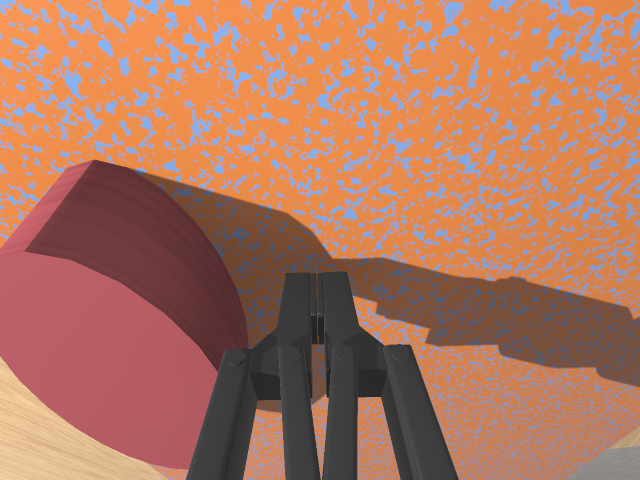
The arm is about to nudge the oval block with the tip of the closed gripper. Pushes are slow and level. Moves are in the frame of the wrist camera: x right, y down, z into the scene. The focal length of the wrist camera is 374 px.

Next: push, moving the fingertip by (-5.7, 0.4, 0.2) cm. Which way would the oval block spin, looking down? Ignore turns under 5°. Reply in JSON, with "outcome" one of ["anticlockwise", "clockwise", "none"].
{"outcome": "anticlockwise"}

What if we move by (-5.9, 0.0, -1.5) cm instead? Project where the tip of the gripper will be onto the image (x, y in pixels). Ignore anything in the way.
(126, 295)
